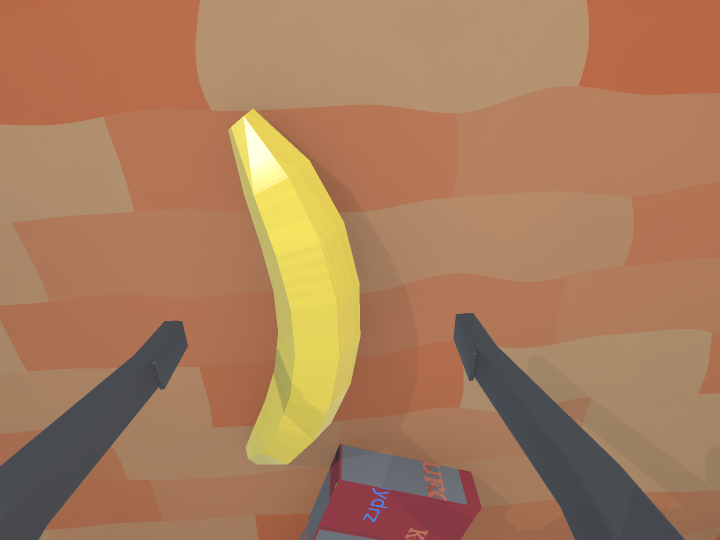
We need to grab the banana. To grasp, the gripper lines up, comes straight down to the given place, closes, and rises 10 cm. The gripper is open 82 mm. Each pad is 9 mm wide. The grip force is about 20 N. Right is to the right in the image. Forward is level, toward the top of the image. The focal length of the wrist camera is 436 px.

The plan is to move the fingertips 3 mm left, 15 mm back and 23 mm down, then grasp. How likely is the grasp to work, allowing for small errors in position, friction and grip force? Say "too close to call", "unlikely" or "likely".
likely
